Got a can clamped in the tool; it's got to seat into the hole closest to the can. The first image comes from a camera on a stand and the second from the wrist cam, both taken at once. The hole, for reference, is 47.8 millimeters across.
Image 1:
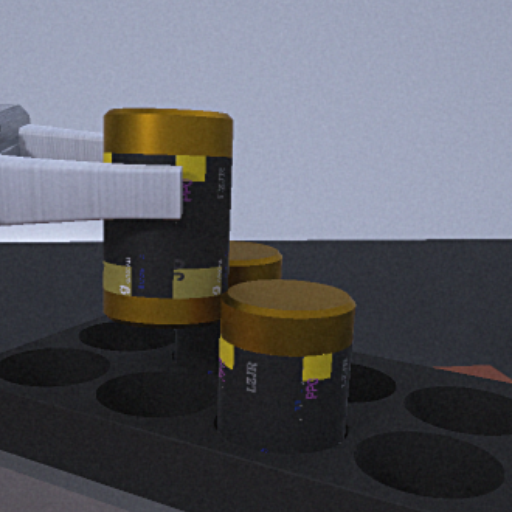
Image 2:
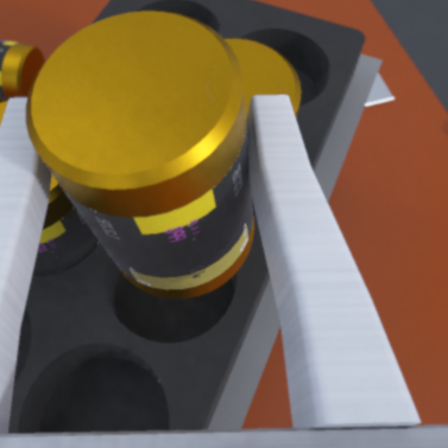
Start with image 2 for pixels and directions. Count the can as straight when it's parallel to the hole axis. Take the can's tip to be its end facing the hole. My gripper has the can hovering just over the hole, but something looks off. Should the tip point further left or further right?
Further left.
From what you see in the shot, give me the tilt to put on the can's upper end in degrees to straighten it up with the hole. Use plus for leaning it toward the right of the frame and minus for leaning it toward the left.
5°
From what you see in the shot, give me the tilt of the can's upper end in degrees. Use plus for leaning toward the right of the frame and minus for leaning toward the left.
-5°
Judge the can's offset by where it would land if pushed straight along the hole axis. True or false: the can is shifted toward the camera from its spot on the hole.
False
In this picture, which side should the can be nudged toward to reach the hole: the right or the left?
It should be nudged toward the left.
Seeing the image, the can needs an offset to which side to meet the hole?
The left
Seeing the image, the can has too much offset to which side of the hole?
The right
